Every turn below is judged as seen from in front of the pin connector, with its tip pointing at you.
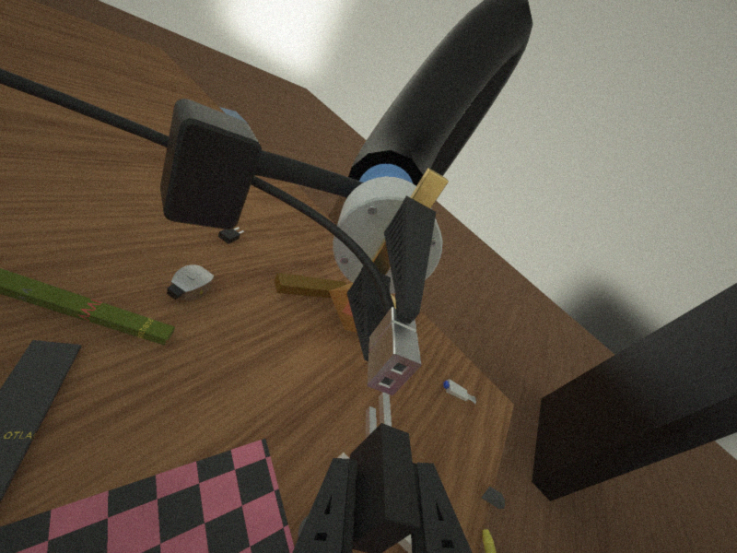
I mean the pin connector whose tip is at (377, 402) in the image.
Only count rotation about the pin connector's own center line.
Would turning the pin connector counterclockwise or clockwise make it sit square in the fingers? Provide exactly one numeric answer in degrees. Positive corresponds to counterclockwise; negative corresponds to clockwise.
-29
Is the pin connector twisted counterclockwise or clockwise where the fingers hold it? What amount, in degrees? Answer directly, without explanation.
29 deg counterclockwise
